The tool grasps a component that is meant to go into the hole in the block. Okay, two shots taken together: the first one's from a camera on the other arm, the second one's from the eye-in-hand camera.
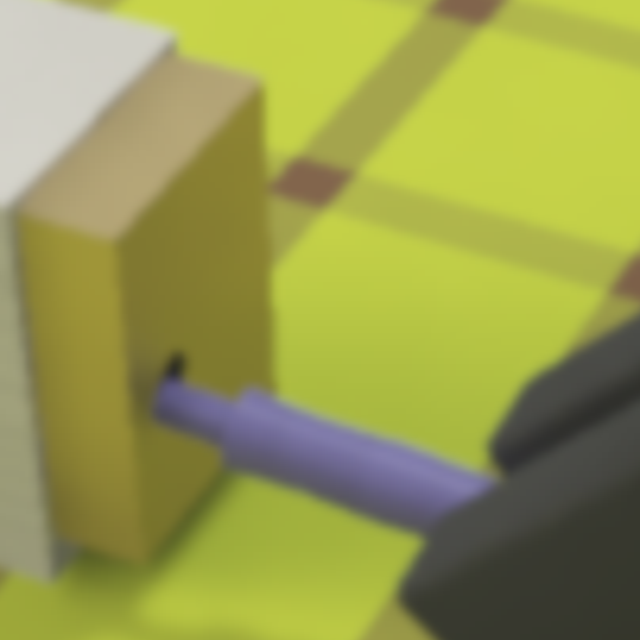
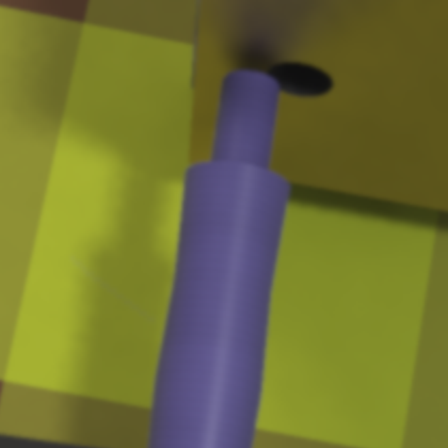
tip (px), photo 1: (162, 401)
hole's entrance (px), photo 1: (172, 376)
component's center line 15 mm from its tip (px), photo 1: (310, 455)
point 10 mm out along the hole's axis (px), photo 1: (268, 405)
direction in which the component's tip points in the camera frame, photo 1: [-0.92, -0.34, 0.19]
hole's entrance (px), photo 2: (299, 79)
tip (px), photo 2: (251, 82)
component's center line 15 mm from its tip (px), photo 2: (224, 274)
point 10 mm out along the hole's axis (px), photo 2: (279, 201)
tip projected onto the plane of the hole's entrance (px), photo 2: (253, 72)
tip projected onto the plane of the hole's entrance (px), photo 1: (154, 399)
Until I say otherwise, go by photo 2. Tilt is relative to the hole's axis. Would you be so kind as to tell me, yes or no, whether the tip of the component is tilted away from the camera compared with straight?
No
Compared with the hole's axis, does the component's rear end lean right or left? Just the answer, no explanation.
right
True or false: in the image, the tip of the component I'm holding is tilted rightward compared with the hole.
False
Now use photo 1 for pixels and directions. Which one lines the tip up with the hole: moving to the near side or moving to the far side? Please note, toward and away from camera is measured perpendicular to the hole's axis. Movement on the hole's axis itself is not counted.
far side
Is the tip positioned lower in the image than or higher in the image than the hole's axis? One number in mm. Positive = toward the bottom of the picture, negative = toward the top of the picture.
2.6
